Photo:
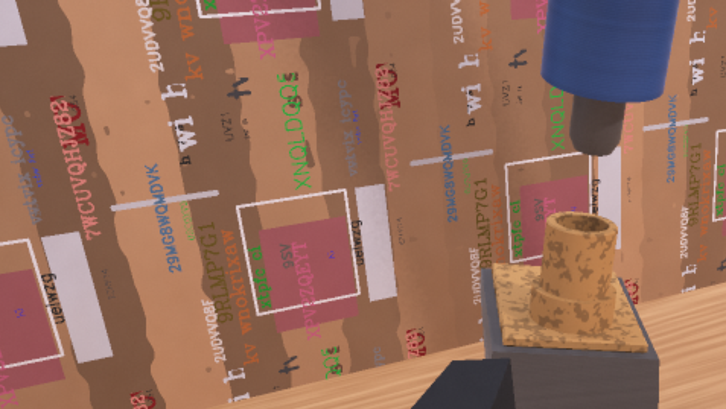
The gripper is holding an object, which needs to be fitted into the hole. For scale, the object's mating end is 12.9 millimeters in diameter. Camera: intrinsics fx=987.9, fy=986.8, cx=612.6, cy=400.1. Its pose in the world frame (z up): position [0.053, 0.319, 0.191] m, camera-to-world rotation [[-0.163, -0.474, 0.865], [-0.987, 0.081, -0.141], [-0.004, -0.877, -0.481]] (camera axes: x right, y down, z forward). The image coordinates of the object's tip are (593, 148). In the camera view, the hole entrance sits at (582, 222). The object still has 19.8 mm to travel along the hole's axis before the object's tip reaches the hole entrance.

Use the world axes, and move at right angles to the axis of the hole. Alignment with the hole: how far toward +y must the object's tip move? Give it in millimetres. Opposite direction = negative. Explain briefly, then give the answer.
Move to the right ≈ -0.4 mm, along [-0.17, -0.98, -0.14]
Move further from the camera ≈ 1.8 mm, along [0.98, -0.17, -0.02]
y: -0.4 × -0.98 + 1.8 × -0.17 = 0.1 mm
So: 0.1
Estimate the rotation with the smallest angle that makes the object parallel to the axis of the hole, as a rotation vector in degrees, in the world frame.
[0, 7, 1]
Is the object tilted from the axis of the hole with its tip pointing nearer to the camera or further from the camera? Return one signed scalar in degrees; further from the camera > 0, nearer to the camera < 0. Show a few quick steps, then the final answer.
If it were straight, the object would be seen about 77° from end-on
It's seen about 70° from end-on
Its back end leans 77 - 70 = 7° nearer to the camera, so its tip points further from the camera
So: 7
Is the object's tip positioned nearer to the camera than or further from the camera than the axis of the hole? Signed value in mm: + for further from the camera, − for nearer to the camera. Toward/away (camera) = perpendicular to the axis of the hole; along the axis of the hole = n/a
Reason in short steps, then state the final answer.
Tip at (593, 148), hole at (582, 222)
Gap along the axis ≈ 19.8 mm
Pushed straight in, it lands at (583, 224)
Its miss has a component of 2.1 px nearer to the camera
Scale that way ≈ 1.17 px/mm
Offset = 2.1 / 1.17 = 1.8 mm
So: -1.8
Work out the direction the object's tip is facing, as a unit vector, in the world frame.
[0.13, 0.13, -0.98]
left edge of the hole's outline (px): (555, 219)
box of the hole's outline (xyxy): [555, 214, 608, 231]
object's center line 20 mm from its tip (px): (604, 68)
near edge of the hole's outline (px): (581, 230)
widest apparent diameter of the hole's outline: 53 px
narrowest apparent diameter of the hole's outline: 16 px
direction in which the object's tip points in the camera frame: [-0.15, 0.81, 0.57]
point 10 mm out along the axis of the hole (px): (587, 185)
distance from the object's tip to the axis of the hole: 1.8 mm
